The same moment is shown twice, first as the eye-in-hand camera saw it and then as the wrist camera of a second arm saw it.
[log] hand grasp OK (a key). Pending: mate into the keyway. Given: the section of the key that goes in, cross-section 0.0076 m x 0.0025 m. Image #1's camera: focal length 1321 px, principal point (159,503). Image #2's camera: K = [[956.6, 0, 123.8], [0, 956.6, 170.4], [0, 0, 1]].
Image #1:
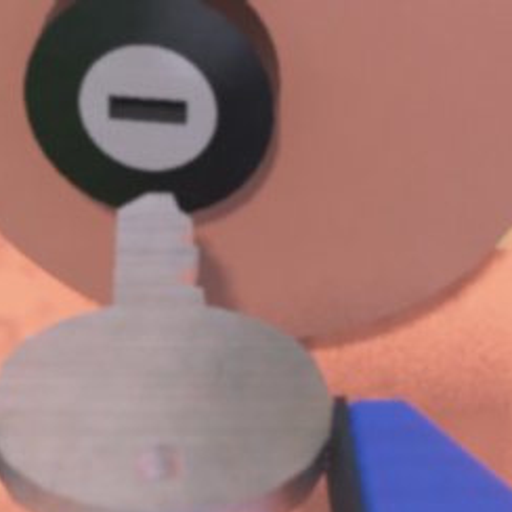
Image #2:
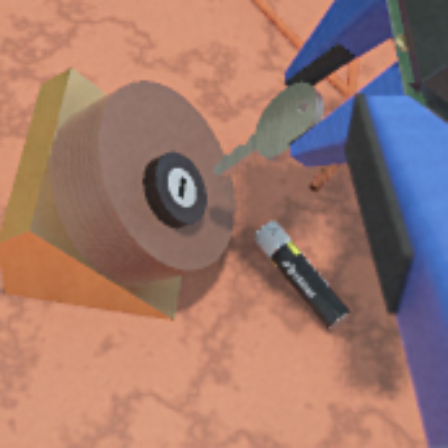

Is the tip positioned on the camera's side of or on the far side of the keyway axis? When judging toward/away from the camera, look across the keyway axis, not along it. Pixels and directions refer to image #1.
far side
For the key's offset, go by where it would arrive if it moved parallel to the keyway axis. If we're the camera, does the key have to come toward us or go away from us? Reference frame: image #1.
toward us
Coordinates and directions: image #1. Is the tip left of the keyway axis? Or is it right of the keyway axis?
right
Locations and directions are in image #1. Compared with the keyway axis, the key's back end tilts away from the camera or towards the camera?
towards
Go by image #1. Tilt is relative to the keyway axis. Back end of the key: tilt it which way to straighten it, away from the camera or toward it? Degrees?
Away from the camera, 8°
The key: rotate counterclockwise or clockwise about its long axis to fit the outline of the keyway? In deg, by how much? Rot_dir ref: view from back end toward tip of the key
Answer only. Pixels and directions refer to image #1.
0°
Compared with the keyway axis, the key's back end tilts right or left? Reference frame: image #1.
right
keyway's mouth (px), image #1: (147,109)
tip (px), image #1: (159,206)
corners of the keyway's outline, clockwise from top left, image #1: (107,94), (187,100), (187,125), (108,119)
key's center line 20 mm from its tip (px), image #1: (159,326)
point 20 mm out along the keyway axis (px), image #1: (111,229)
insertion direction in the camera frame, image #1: [0.16, -0.73, 0.67]
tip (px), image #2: (216,171)
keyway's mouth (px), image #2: (182,187)
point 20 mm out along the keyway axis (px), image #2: (228,169)
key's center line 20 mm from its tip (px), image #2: (260,141)
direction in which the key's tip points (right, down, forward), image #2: [-0.64, 0.48, 0.61]
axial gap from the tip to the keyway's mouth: 12.6 mm
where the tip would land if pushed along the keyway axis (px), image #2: (187,183)
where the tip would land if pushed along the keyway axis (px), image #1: (179,133)
